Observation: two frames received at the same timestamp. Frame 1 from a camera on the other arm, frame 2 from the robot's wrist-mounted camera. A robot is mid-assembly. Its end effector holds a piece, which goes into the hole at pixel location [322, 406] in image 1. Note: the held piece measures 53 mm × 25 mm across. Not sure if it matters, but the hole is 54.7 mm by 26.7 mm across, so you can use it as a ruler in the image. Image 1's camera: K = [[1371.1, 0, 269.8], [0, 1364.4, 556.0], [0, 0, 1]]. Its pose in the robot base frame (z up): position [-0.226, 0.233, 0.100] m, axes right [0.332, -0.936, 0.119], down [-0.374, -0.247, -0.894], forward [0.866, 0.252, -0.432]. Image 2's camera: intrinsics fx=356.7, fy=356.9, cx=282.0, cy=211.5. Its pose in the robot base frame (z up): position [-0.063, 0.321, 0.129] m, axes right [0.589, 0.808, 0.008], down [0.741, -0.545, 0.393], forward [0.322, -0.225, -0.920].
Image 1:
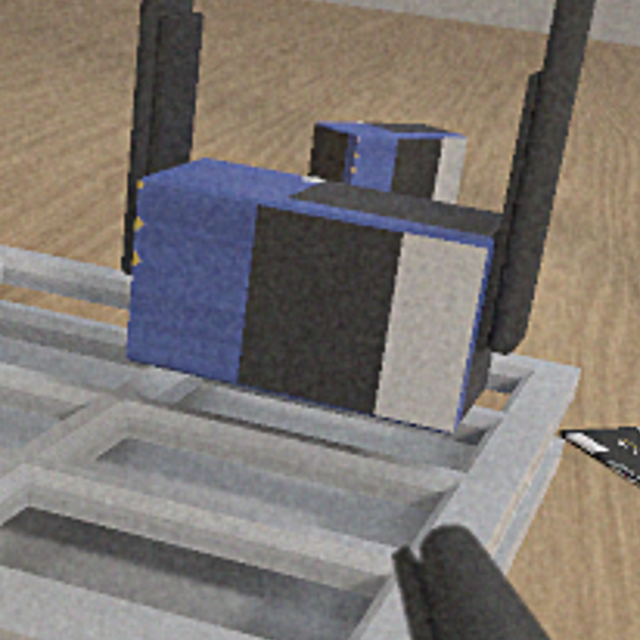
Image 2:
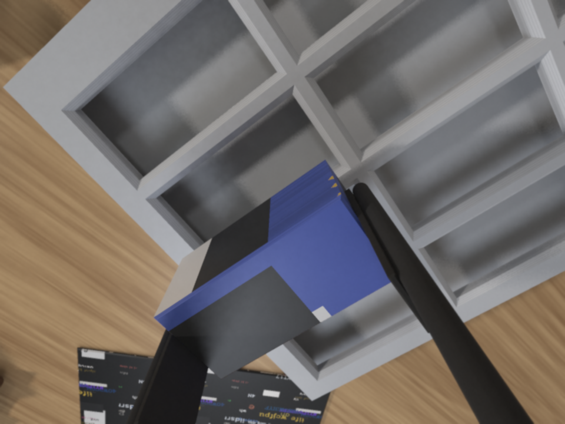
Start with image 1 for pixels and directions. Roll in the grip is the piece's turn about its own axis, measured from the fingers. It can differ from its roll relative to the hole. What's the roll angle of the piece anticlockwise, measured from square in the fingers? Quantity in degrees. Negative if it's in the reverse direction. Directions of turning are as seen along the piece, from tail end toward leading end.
0.0
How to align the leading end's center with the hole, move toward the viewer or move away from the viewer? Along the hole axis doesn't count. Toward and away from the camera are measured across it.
away
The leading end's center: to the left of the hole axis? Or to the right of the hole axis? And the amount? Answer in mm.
3.0 mm left
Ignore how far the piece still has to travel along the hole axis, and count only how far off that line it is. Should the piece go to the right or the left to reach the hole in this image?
The right
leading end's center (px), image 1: (308,376)
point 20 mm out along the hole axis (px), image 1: (338,294)
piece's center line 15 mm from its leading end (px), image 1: (321,285)
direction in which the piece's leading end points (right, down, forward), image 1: [-0.12, 0.89, 0.43]
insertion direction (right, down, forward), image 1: [-0.12, 0.89, 0.43]
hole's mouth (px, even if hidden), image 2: (308,259)
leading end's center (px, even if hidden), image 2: (275,241)
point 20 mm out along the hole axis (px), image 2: (313,294)
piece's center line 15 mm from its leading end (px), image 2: (274,267)
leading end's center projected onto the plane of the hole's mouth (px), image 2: (275,226)
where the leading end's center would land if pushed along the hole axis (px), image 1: (300,437)
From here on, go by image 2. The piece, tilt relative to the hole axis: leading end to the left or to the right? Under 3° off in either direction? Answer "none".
none
